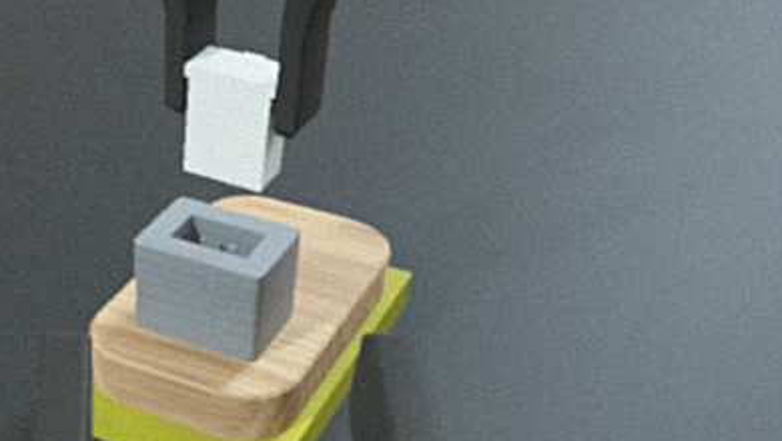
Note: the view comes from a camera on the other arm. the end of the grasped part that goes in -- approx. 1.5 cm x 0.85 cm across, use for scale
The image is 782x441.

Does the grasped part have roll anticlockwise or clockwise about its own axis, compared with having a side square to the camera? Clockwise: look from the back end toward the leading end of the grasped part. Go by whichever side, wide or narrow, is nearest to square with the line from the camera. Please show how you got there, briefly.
Across its leading end, its midline runs from x=195, y=160 to x=269, y=182
Square to the camera, that would run from x=190, y=168 to x=273, y=174
So it's rolled about 23° clockwise
Final answer: Clockwise
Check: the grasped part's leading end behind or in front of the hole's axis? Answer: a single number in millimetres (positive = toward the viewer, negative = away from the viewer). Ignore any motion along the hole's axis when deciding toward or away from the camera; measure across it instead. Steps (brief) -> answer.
Leading end at x=231, y=171, hole at x=218, y=235
Gap along the axis ≈ 10.7 mm
Pushed straight in, it lands at x=229, y=222
Its miss has a component of 13.2 px away from the viewer
Scale that way ≈ 2.78 px/mm
Offset = 13.2 / 2.78 = 4.7 mm
Final answer: -4.7
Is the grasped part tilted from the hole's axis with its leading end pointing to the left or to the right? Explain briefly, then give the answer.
Leading end at x=231, y=171
20 mm back along its center line: x=241, y=66
If it were straight, that would be at x=237, y=65
The difference has a component of 3.9 px to the right
At about 5.91 px/mm, that's 3.9 / 5.91 = 0.7 mm
Its back end leans asin(0.7 / 20) = 2° that way, so its leading end points to the left
Final answer: Left
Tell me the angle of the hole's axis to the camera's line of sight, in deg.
59°
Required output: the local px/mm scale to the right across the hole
5.4
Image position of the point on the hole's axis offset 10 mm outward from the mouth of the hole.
x=220, y=187
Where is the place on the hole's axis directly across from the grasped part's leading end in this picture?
x=220, y=183
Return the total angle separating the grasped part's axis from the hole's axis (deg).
2°
